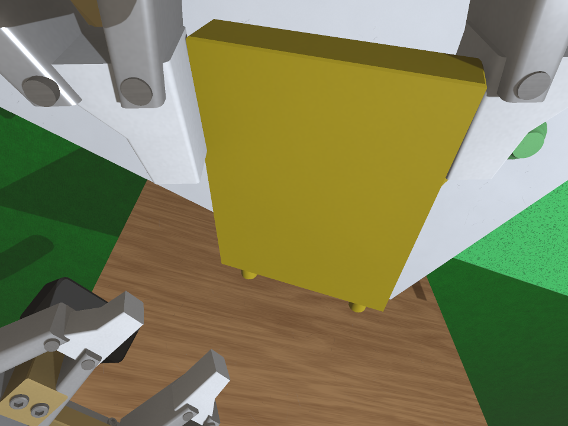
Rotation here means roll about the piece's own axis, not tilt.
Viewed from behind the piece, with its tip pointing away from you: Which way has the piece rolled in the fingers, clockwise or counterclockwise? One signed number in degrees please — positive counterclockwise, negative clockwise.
-19
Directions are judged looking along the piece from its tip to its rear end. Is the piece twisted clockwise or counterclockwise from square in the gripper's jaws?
counterclockwise
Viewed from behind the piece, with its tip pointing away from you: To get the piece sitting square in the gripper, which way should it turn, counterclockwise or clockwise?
counterclockwise
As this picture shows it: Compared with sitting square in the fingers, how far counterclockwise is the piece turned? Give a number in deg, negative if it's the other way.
-19
